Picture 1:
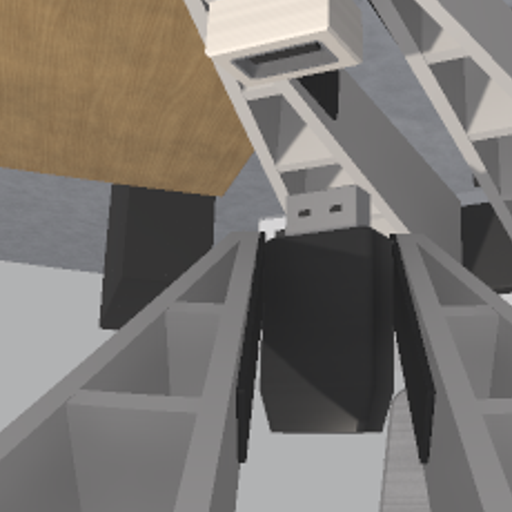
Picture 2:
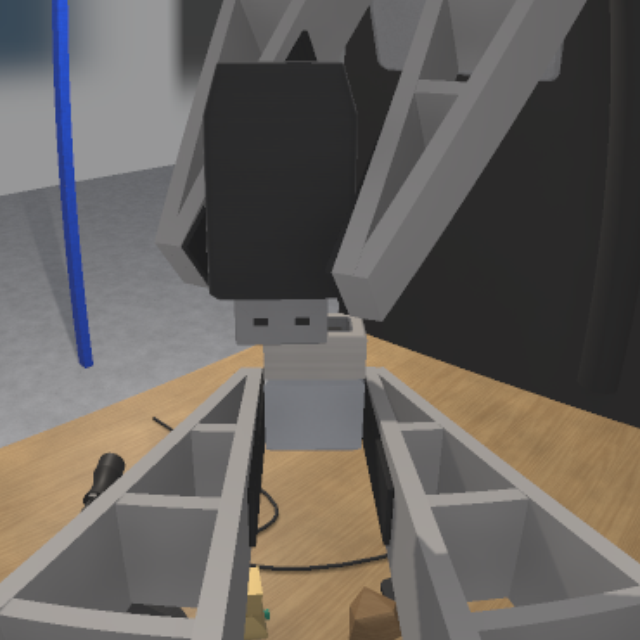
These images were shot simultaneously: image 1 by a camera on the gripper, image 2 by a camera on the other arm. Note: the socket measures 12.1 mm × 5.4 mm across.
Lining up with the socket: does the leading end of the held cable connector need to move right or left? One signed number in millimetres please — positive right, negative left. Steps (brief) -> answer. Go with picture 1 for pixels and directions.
Tip at x=328, y=194, socket at x=284, y=60
Gap along the axis ≈ 9.5 mm
Pushed straight in, it lands at x=328, y=135
Its miss has a component of 45.4 px right
Scale that way ≈ 7.13 px/mm
Offset = 45.4 / 7.13 = 6.4 mm
Final answer: -6.4
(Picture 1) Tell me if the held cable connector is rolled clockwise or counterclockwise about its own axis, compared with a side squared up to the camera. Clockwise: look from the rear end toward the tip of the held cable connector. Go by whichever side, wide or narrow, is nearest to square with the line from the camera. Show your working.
Across its tip, its midline runs from x=294, y=199 to x=363, y=188
Square to the camera, that would run from x=288, y=193 to x=367, y=194
So it's rolled about 28° counterclockwise
Final answer: counterclockwise
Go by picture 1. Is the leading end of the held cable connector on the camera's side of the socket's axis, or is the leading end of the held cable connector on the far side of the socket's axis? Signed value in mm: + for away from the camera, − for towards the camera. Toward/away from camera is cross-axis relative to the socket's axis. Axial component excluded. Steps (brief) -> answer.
Picture 1: tip at x=328, y=194, socket at x=284, y=60
Picture 2: tip at x=281, y=337, socket at x=314, y=324
Let g be the gap along the axis, d the offset away from picture 1's camera, and s the offset to the right in picture 1
s ≈ 6.4 mm
In picture 1 it looks 19.7 mm out along the axis: 0.88 g + 0.47 d - 0.02 s = 19.7
In picture 2 it looks -1.7 mm out along the axis: 0.91 g - 0.38 d - 0.17 s = -1.7
Solving: g = 9.5 mm, d = 24.4 mm
Final answer: 24.4
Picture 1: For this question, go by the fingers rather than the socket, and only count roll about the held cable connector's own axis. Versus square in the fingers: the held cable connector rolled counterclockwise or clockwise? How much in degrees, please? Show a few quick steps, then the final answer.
Across its tip, its midline runs from x=294, y=199 to x=363, y=188
Square in the fingers, that would run from x=288, y=193 to x=367, y=194
So it's rolled about 29° counterclockwise
Final answer: counterclockwise, 29 degrees
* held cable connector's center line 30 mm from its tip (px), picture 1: x=326, y=395
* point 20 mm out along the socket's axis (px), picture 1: x=279, y=211
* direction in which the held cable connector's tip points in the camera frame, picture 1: [0.01, -0.89, 0.46]
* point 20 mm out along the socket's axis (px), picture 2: x=315, y=212
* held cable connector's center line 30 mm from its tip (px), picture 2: x=279, y=106
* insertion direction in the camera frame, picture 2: [0.00, 0.96, 0.27]
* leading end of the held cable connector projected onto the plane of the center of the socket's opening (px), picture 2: x=281, y=398
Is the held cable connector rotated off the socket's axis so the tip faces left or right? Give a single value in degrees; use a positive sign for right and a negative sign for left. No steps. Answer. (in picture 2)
0
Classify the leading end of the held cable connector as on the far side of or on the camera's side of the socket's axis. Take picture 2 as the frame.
camera's side
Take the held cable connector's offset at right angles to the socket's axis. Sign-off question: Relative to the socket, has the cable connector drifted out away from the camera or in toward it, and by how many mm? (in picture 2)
In toward the camera, 24.8 mm
